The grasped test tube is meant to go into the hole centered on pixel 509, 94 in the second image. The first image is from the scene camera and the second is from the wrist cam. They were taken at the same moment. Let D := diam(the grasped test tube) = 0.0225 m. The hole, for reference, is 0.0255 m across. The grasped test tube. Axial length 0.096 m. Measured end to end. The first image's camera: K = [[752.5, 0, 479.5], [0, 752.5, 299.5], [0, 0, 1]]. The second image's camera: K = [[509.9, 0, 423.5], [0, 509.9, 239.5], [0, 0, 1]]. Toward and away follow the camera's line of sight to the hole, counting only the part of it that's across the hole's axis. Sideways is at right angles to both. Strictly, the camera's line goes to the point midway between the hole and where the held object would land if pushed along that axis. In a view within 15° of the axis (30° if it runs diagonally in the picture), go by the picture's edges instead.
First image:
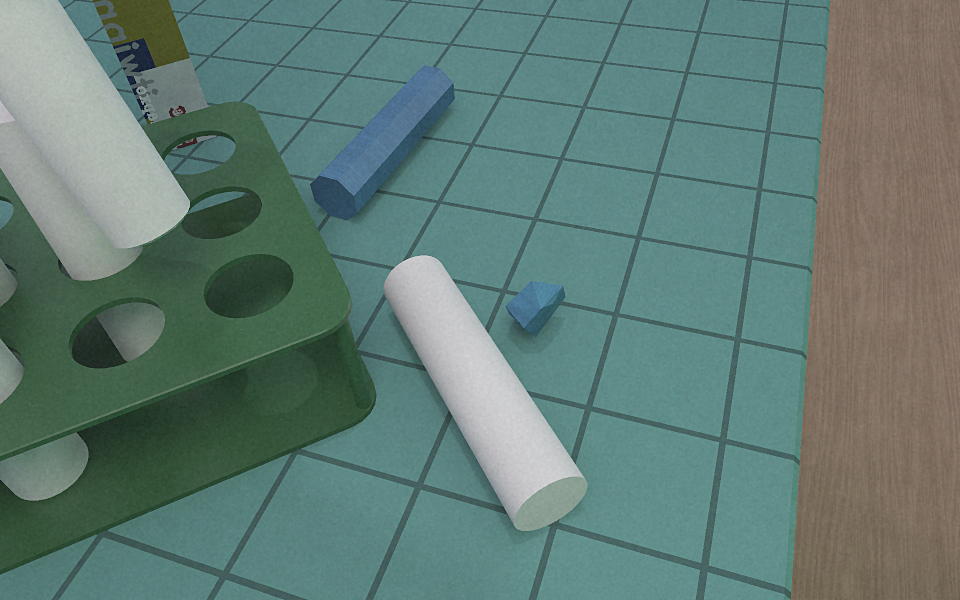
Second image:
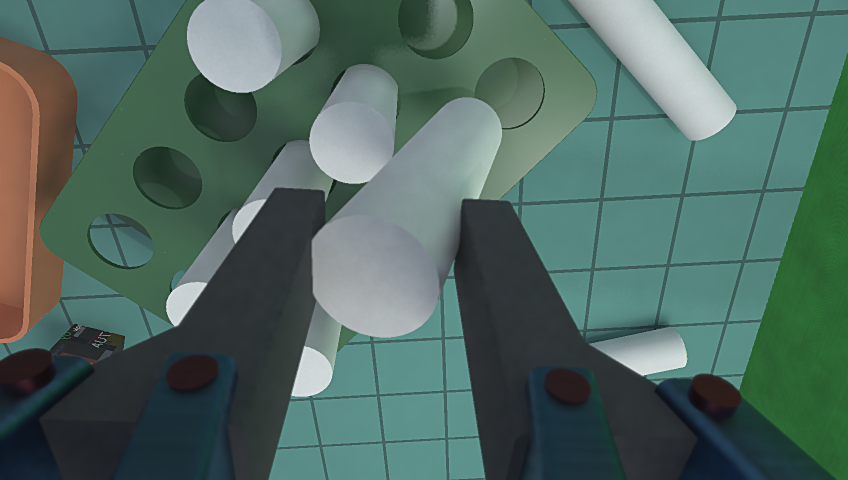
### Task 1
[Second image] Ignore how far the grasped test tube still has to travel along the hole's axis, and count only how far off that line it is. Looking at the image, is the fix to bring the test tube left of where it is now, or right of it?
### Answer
The fix is to bring it right.
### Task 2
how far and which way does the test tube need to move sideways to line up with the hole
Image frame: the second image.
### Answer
18.4 mm right
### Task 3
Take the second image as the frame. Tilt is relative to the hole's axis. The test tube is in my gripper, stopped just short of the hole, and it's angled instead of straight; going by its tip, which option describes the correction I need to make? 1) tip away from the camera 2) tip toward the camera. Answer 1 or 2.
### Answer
2
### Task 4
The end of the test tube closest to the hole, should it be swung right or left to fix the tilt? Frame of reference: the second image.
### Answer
It should be swung left.
